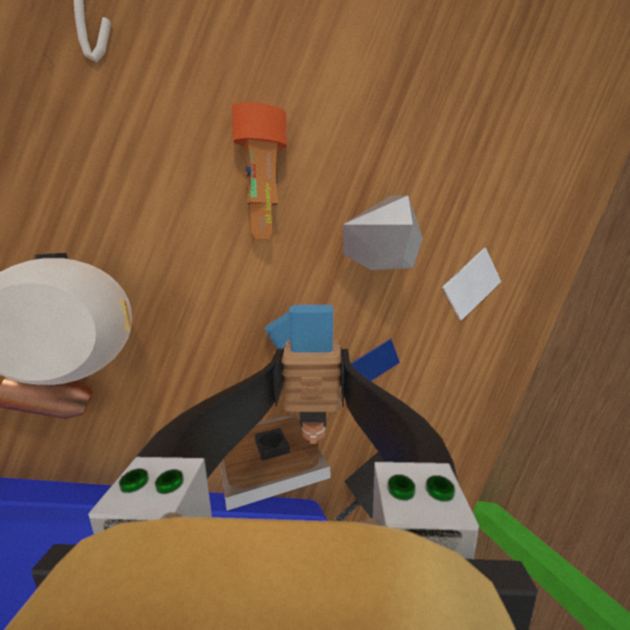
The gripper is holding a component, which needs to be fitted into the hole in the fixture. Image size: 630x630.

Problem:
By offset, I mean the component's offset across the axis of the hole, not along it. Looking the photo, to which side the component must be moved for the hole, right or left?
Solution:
Left
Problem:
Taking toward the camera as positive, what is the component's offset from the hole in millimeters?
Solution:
13.6 mm
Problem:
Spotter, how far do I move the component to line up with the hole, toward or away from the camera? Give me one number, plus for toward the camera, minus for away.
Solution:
-13.6 mm
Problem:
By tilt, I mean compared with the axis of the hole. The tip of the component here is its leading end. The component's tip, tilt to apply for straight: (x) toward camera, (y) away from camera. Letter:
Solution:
x
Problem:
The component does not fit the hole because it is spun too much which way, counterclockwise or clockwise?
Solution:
clockwise
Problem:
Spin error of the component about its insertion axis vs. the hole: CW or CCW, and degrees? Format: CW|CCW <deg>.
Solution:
CW 22
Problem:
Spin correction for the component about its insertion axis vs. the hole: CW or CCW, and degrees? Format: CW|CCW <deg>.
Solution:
CCW 22
